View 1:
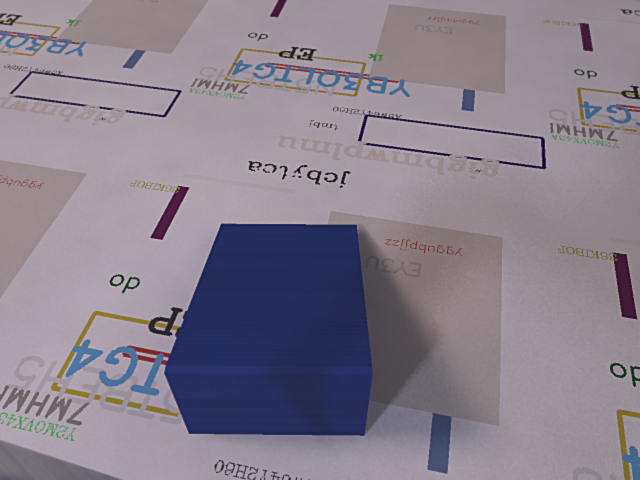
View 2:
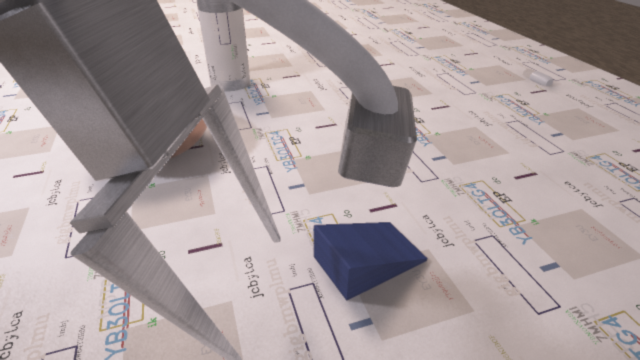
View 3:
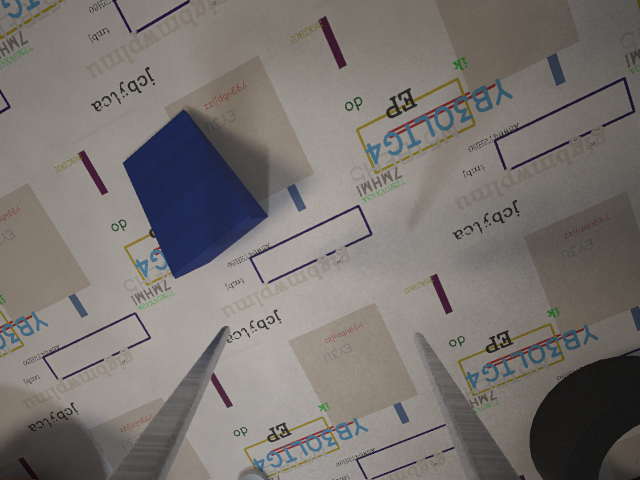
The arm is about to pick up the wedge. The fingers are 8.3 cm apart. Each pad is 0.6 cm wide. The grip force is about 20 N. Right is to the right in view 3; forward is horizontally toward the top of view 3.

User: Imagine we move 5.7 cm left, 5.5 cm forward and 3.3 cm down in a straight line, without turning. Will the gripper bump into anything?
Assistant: Yes
